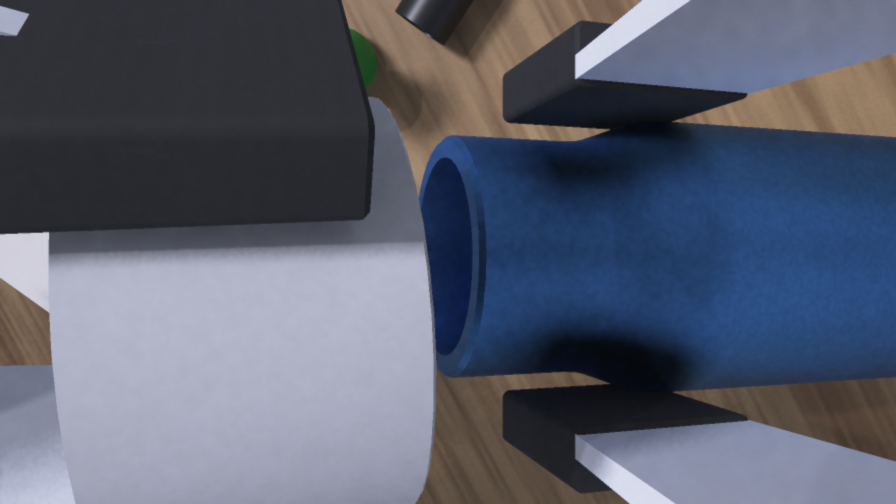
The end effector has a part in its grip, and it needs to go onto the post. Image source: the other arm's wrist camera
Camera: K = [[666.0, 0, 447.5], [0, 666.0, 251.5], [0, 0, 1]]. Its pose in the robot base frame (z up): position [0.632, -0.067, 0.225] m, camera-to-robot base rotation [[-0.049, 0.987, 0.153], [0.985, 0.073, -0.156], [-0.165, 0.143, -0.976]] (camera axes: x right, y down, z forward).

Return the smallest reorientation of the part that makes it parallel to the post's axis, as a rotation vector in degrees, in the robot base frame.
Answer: [1, -2, -4]
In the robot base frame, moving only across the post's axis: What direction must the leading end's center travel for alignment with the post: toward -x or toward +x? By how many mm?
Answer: 0 mm
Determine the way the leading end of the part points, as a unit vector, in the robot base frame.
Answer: [-0.07, 0.89, -0.45]
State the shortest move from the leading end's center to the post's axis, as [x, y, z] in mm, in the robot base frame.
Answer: [-0.2, -11.6, -24.0]
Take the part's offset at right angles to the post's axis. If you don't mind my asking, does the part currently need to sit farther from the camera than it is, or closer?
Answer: farther
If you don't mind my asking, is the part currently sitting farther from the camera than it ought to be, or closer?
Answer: closer
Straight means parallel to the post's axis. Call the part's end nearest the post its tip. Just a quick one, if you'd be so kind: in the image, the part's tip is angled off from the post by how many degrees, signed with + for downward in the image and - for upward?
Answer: -4.2°
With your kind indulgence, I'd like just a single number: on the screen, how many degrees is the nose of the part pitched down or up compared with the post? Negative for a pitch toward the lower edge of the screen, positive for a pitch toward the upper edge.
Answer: +4.2°
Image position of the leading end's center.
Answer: (381, 299)
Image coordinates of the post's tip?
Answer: (441, 256)
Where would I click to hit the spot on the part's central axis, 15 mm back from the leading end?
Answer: (236, 312)
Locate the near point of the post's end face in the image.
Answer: (478, 252)
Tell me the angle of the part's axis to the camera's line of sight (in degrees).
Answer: 79.1°
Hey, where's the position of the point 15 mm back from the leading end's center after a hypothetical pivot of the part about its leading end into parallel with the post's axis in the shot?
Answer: (236, 301)
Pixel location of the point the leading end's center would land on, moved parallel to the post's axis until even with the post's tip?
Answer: (504, 297)
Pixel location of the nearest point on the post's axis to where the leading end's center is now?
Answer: (347, 256)
